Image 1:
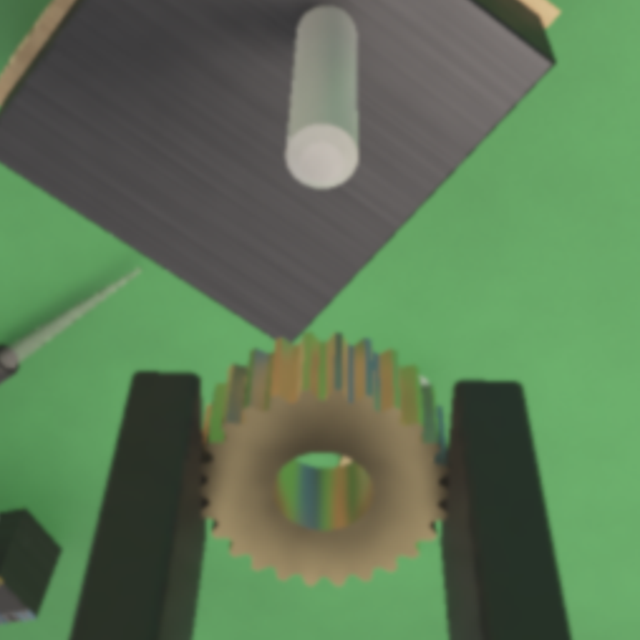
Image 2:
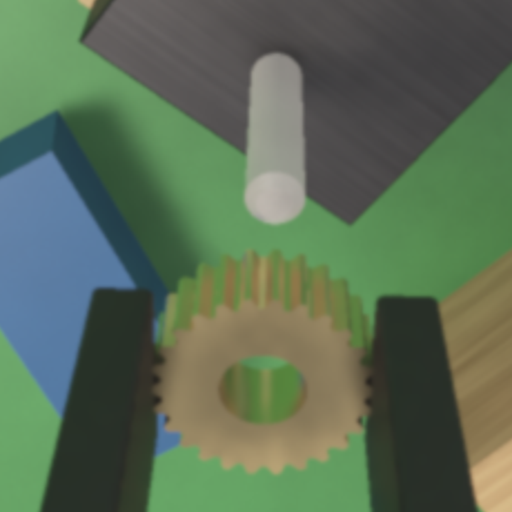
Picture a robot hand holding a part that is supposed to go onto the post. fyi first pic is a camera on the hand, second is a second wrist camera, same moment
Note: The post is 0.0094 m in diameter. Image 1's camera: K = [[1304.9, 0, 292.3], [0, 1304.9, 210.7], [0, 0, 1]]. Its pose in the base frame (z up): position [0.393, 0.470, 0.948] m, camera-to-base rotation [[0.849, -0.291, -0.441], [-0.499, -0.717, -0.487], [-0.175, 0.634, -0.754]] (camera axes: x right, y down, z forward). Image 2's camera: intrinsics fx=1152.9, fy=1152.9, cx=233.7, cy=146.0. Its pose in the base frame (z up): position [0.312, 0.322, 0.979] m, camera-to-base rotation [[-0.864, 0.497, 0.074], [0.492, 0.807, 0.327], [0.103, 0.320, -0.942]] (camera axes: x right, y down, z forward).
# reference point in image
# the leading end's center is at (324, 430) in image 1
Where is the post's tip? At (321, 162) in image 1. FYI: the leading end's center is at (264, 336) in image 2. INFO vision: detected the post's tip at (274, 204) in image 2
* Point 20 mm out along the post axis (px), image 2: (274, 281)
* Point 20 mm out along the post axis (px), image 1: (318, 241)
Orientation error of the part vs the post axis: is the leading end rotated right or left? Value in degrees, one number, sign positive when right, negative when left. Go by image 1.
0
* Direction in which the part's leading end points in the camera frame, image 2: [0.04, -0.49, 0.87]
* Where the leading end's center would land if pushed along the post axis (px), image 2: (268, 153)
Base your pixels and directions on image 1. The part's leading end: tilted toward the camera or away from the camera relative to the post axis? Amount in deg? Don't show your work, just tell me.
0°
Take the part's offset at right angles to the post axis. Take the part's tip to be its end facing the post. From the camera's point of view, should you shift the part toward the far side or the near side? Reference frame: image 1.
The near side
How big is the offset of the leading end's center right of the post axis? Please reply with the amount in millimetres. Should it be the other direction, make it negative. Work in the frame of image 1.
+1.3
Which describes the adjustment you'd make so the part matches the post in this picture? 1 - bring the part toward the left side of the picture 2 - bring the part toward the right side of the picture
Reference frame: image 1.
1
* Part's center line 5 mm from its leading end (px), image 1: (323, 462)
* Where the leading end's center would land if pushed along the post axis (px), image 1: (329, 223)
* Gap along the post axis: 43.5 mm
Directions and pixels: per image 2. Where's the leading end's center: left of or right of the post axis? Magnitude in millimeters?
Left, 1.2 mm
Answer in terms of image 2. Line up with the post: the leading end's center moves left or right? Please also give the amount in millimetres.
Right, 1.2 mm
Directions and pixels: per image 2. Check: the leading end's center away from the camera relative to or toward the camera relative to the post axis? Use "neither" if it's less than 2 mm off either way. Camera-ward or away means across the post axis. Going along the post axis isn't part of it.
Toward
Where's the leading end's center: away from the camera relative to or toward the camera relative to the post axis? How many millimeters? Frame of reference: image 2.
Toward, 9.0 mm
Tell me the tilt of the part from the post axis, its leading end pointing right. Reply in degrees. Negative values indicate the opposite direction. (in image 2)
0
